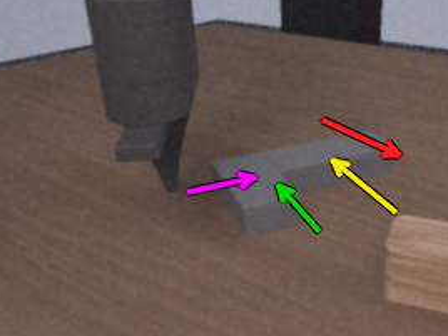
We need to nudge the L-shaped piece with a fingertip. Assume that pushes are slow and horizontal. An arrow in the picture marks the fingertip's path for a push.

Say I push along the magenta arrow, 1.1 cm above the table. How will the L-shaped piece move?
It slides along with almost no turn.
